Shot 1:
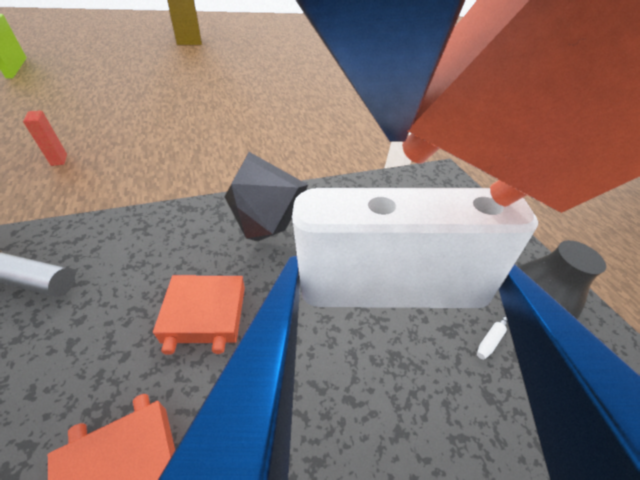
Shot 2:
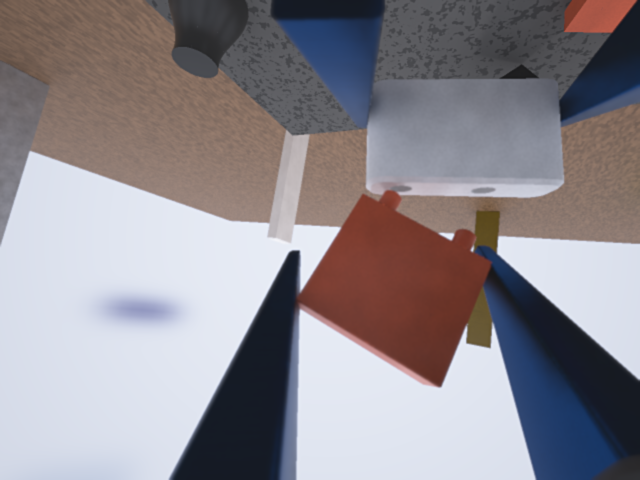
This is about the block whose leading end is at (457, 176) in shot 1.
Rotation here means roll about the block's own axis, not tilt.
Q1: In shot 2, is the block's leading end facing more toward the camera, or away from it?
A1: Away

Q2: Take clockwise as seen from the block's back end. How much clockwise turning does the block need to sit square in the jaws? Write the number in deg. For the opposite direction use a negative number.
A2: -4
